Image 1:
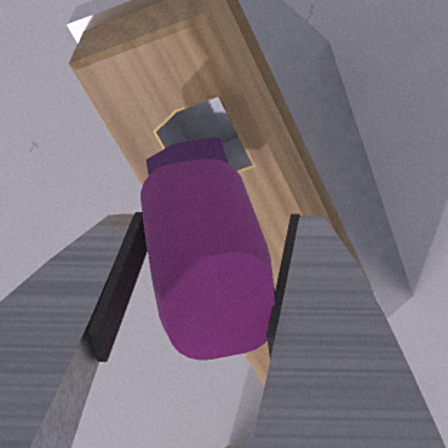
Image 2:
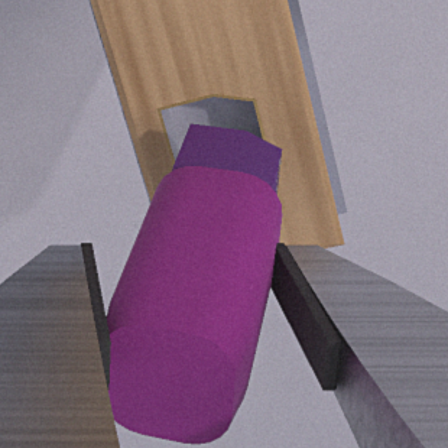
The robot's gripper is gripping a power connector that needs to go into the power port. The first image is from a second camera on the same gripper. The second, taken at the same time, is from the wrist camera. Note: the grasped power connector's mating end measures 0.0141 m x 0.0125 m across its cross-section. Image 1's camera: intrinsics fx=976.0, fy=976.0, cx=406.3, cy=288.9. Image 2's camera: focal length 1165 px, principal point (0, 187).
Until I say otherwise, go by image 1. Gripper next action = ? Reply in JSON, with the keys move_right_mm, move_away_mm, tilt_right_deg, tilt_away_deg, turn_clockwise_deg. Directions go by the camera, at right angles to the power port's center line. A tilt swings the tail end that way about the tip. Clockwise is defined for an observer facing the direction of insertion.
{"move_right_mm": 1.4, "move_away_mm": -1.1, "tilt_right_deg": -9, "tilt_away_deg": 11, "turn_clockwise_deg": -18}
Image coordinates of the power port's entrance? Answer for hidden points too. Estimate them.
(202, 143)
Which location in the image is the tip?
(188, 180)
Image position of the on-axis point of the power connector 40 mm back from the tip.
(215, 289)
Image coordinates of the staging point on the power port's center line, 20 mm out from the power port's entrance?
(192, 203)
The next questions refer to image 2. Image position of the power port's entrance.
(217, 144)
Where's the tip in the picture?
(233, 172)
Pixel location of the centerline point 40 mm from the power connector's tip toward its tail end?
(175, 356)
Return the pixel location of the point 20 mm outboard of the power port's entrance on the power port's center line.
(224, 202)
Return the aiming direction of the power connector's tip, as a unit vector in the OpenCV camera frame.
[0.32, -0.52, 0.79]
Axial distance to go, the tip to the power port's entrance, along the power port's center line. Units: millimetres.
11.6 mm
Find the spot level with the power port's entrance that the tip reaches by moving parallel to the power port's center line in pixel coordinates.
(228, 140)
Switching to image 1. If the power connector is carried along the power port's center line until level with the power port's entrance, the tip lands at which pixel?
(194, 147)
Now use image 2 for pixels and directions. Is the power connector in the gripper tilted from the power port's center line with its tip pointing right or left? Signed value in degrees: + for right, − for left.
13
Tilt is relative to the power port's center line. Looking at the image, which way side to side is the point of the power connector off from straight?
Right
